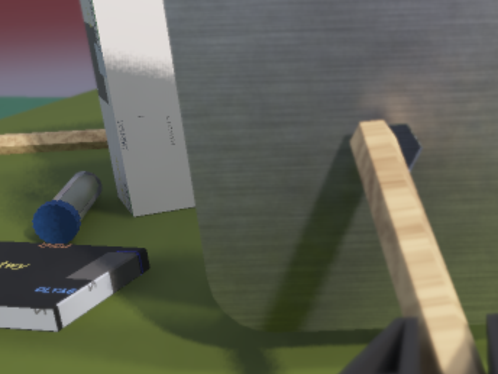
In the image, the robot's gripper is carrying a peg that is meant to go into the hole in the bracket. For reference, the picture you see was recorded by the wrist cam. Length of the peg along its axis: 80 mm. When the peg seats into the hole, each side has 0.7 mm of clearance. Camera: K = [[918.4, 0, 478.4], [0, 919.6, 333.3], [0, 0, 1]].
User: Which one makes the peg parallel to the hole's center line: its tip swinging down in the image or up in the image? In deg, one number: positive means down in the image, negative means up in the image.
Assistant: 15.6
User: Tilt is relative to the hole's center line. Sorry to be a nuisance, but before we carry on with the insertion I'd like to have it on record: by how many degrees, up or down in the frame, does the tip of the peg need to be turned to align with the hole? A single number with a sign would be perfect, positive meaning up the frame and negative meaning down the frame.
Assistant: -15.6°
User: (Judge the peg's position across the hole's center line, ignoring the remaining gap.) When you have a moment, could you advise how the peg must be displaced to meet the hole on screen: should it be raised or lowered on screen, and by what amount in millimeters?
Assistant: Lowered, 2.7 mm
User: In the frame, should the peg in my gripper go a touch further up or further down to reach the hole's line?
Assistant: down
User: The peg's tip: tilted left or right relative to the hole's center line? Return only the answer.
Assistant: Left
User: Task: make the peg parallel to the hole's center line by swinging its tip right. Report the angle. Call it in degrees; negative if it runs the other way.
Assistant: 12.1
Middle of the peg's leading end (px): (372,139)
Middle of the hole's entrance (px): (394,148)
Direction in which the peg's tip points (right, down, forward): [-0.25, -0.63, 0.73]
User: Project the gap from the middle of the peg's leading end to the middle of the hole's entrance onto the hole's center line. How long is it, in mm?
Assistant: Unclear when looking along the axis: about 0 to 12 mm. A side view would help.
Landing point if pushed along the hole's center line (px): (373,135)
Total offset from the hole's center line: 5.1 mm
